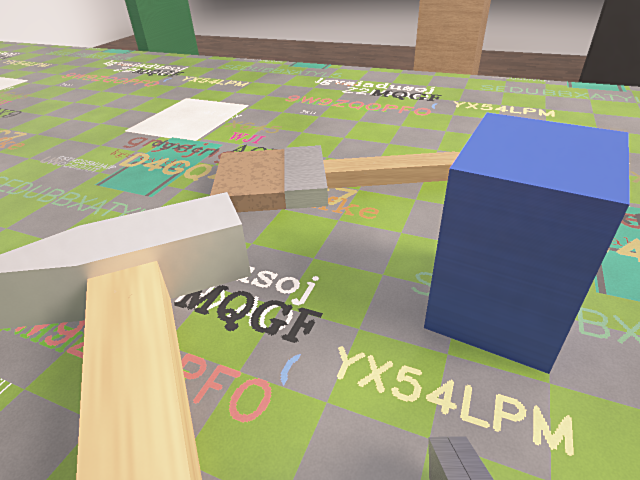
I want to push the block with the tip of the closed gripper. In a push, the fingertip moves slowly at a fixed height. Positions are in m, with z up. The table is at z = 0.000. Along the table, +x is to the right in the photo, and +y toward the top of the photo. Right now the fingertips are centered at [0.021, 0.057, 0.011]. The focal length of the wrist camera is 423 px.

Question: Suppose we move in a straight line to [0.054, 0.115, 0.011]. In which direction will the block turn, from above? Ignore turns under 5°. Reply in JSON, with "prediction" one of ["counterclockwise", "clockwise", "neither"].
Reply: {"prediction": "neither"}

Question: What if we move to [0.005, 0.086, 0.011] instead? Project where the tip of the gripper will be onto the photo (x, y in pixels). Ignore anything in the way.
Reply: [381, 373]

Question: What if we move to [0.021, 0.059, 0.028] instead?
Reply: [453, 417]

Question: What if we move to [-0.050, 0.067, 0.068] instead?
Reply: [175, 303]

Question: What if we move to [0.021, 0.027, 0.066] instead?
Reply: [537, 476]

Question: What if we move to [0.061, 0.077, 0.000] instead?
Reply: [541, 411]
